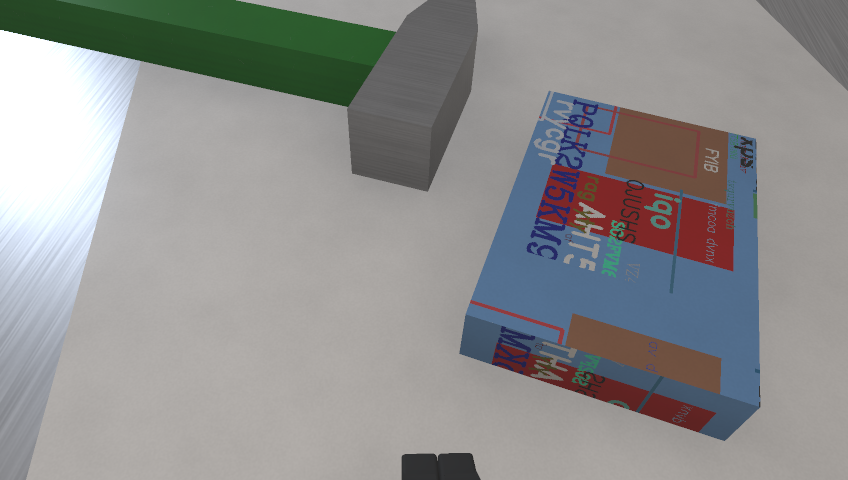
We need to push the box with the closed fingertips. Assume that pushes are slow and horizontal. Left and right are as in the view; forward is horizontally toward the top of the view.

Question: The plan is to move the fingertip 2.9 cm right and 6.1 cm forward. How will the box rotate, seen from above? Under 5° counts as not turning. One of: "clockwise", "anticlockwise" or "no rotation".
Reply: clockwise
